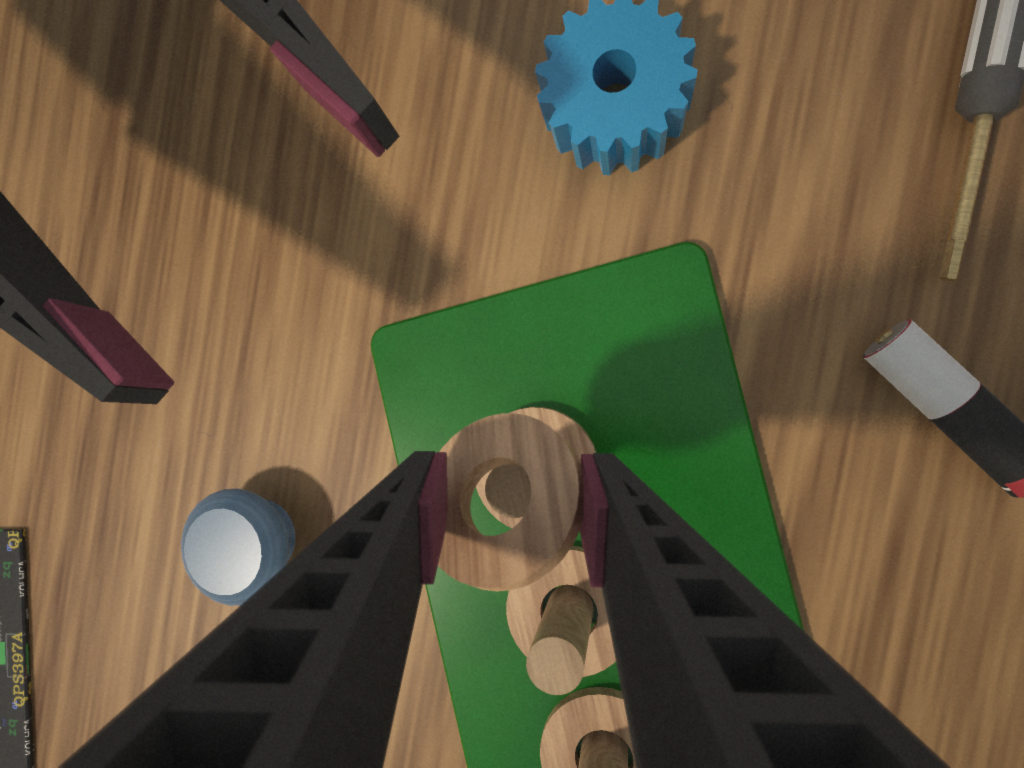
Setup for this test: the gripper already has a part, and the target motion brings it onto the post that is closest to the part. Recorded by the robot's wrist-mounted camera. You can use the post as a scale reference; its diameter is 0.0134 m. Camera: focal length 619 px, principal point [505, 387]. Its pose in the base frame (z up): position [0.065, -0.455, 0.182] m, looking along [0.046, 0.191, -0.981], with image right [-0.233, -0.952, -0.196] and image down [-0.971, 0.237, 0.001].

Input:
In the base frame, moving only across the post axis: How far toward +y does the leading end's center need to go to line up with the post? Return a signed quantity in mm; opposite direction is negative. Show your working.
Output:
Move to the right ≈ -1.0 mm, along [-0.24, -0.97, 0.00]
Move toward the bottom of the picture ≈ -0.1 mm, along [-0.97, 0.24, 0.00]
y: -1.0 × -0.97 + -0.1 × 0.24 = 0.9 mm
Final answer: 0.9
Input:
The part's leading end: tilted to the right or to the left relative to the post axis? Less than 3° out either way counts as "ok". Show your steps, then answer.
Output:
Leading end at [504, 501]
10 mm back along its center line: [482, 488]
If it were straight, that would be at [494, 510]
The difference has a component of 13.0 px to the left
At about 4.95 px/mm, that's 13.0 / 4.95 = 2.6 mm
Its rear end leans asin(2.6 / 10) = 15° that way, so its leading end points to the right
Final answer: Right
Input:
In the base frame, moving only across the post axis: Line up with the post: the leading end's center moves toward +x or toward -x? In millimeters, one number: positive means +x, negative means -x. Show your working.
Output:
Move to the right ≈ -1.0 mm, along [-0.24, -0.97, 0.00]
Move toward the bottom of the picture ≈ -0.1 mm, along [-0.97, 0.24, 0.00]
x: -1.0 × -0.24 + -0.1 × -0.97 = 0.3 mm
Final answer: 0.3
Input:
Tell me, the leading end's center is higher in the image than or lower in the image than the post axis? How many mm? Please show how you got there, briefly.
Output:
Leading end at [504, 501], post at [512, 489]
Gap along the axis ≈ 14.5 mm
Pushed straight on, it lands at [516, 490]
Its miss has a component of 0.5 px toward the bottom of the picture
Scale that way ≈ 4.26 px/mm
Offset = 0.5 / 4.26 = 0.1 mm
Final answer: 0.1 mm lower
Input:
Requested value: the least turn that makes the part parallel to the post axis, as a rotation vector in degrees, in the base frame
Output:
[9, -27, 0]
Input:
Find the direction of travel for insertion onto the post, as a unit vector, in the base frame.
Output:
[0.00, 0.00, -1.00]
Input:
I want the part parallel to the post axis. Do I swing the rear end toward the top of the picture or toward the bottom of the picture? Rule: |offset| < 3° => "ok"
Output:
Down
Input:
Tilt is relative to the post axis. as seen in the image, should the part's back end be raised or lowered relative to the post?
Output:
it should be lowered.
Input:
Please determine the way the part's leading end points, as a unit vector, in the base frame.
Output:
[-0.46, -0.16, -0.87]
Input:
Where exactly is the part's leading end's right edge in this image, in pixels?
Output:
[586, 498]
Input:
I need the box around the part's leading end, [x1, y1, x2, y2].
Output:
[431, 422, 586, 591]
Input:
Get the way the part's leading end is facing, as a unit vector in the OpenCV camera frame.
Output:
[0.43, 0.41, 0.81]
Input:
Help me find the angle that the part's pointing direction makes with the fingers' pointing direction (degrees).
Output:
48
